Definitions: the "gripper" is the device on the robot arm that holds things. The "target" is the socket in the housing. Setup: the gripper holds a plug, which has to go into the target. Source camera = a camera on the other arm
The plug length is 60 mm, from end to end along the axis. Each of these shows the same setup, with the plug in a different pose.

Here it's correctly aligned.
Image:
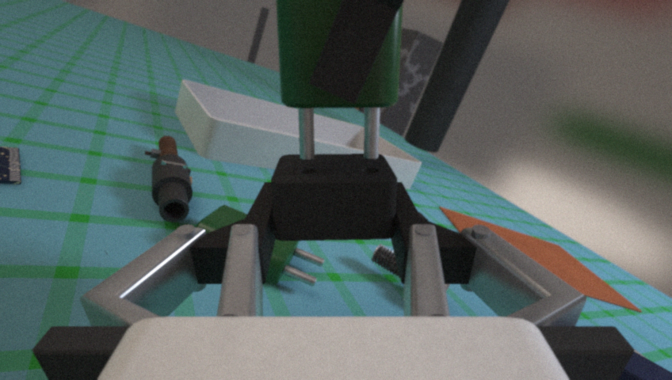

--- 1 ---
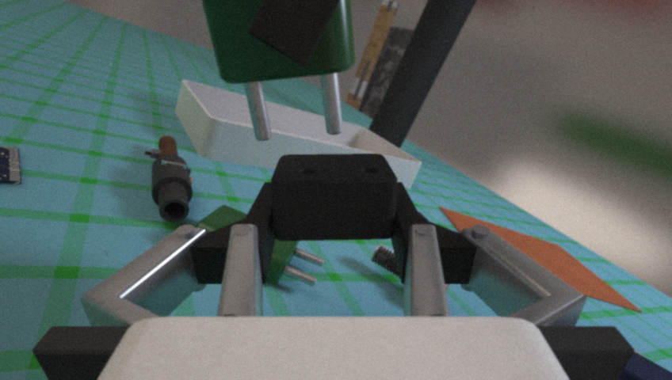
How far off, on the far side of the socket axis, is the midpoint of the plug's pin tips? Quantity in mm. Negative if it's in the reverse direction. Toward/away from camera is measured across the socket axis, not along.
-10.6

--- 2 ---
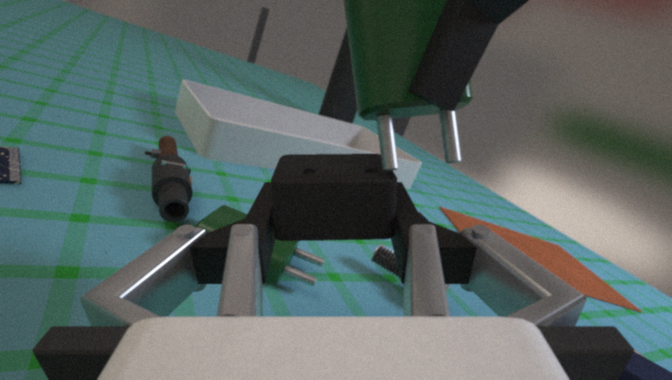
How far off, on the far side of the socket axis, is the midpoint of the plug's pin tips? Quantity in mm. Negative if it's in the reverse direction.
-2.0

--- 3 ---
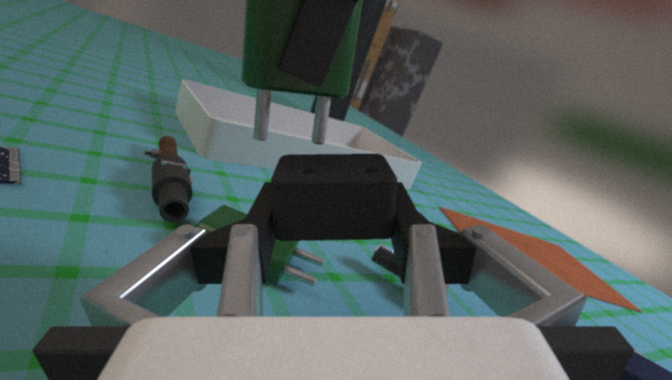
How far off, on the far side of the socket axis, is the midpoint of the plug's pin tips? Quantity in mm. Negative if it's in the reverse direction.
11.0

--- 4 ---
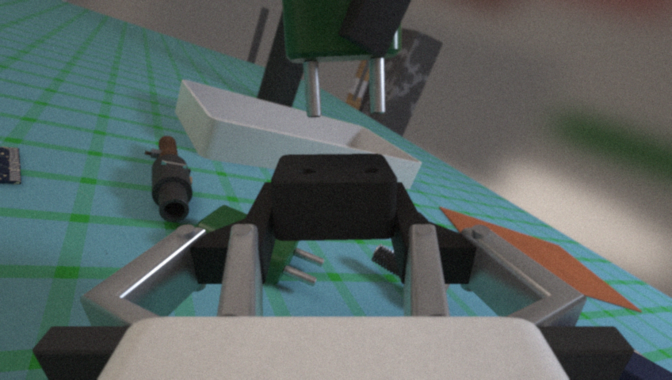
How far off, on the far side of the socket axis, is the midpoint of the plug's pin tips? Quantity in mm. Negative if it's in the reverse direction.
3.8

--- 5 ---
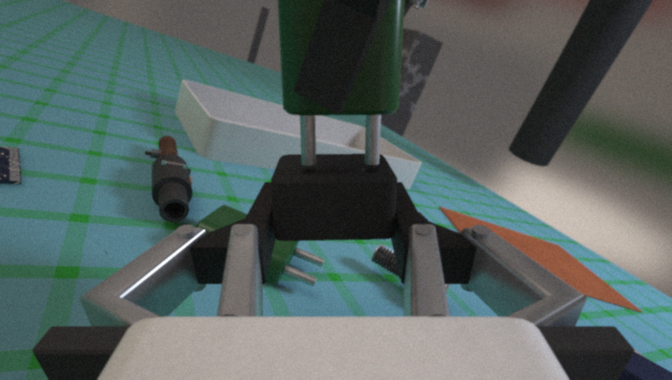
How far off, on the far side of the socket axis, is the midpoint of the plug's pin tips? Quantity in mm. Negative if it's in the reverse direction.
0.2

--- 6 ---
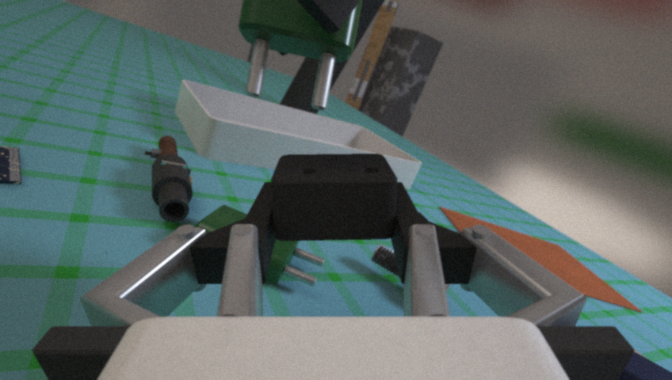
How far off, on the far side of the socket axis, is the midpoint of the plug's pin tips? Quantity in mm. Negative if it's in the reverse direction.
1.7

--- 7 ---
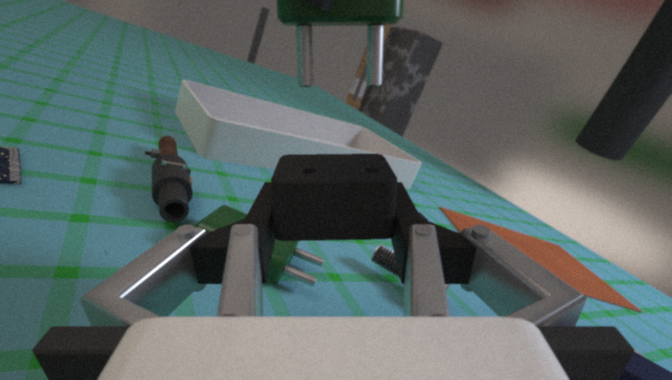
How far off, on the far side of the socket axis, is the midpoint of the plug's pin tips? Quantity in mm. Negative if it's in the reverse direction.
0.0
